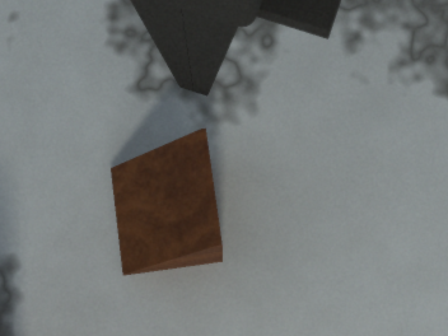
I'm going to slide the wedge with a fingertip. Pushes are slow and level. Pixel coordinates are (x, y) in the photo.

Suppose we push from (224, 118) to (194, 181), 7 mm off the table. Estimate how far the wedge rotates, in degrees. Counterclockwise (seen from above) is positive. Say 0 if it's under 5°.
0
